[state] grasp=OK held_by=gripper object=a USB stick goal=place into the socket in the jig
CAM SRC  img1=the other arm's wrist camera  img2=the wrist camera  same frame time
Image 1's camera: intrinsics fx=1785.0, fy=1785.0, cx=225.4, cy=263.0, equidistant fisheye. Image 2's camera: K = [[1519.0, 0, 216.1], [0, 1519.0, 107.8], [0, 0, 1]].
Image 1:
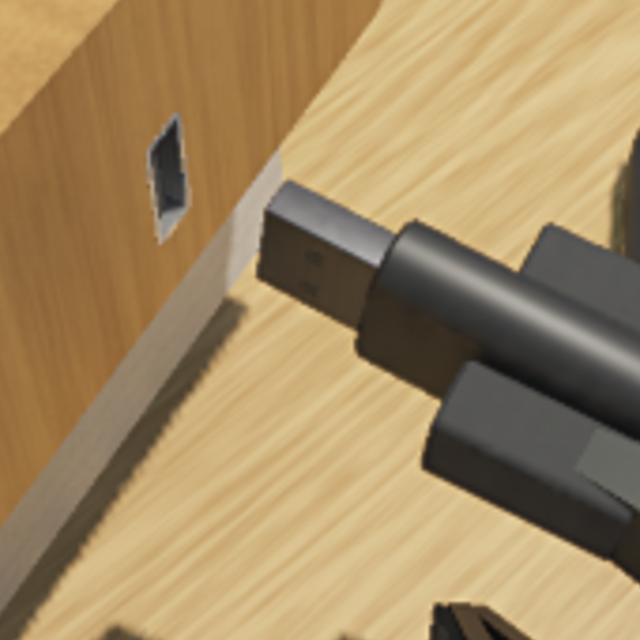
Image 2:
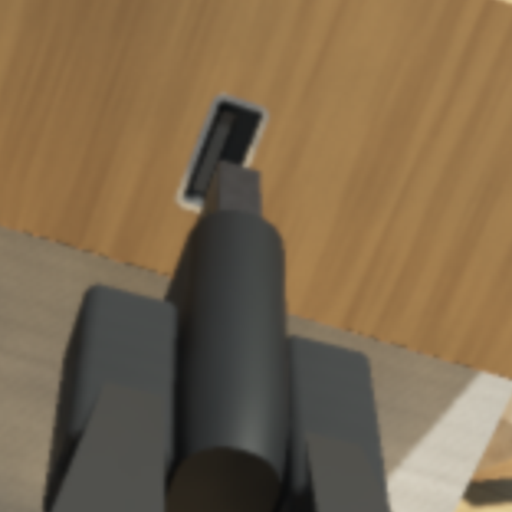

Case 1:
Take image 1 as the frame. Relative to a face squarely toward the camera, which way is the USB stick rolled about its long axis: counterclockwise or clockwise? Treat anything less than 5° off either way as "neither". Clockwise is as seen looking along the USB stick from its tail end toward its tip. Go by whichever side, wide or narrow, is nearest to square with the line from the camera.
clockwise
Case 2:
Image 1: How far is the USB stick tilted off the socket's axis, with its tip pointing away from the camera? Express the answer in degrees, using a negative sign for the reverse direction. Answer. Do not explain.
-8
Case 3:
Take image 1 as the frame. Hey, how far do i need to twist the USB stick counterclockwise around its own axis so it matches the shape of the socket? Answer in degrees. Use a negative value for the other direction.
-3
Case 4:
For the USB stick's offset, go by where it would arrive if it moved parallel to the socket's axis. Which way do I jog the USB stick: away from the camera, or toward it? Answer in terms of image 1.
toward
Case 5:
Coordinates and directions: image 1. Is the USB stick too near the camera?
No
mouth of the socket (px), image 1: [168, 180]
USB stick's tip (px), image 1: [270, 228]
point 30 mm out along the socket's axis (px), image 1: [452, 287]
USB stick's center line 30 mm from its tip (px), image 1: [552, 376]
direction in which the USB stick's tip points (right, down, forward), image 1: [-0.86, -0.46, 0.23]
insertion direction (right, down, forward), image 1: [-0.87, -0.34, 0.36]
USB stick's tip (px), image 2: [222, 212]
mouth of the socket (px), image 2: [221, 157]
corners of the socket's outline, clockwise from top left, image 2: [220, 98], [264, 113], [223, 214], [180, 200]
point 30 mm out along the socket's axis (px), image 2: [239, 286]
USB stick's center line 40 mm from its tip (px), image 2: [212, 497]
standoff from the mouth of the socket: 11.0 mm
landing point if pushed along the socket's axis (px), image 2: [217, 169]
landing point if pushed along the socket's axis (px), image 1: [170, 190]
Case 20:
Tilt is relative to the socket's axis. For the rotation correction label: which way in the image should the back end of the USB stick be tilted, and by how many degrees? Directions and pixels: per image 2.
Right, 5°
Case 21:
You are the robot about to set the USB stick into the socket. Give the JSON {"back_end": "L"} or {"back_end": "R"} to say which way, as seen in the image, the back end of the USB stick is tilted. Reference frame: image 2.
{"back_end": "L"}
